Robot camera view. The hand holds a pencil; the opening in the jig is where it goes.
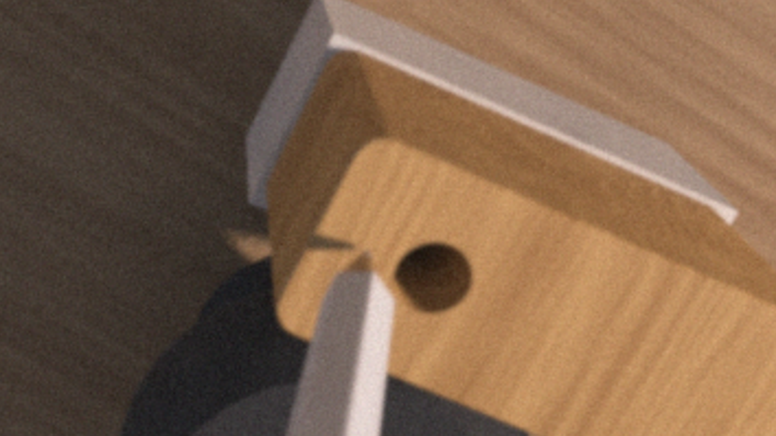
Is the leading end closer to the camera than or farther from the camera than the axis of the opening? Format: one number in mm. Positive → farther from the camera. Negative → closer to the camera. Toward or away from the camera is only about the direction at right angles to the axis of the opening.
-7
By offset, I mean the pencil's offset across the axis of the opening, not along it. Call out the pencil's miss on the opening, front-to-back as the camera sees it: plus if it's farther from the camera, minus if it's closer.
-7 mm
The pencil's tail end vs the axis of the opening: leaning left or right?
left
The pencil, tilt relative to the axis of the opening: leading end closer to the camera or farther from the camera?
farther
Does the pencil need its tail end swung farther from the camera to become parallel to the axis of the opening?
yes
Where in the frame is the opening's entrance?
(433, 278)
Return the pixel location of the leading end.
(366, 252)
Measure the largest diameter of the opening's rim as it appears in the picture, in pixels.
80 px
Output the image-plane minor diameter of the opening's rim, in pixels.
70 px
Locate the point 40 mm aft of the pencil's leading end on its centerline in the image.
(337, 406)
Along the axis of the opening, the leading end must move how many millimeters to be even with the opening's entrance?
1 mm
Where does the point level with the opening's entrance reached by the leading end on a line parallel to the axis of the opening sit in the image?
(365, 248)
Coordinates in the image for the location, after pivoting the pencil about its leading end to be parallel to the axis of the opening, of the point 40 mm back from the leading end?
(413, 431)
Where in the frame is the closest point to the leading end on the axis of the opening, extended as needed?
(434, 282)
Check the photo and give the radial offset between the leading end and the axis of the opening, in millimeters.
10 mm
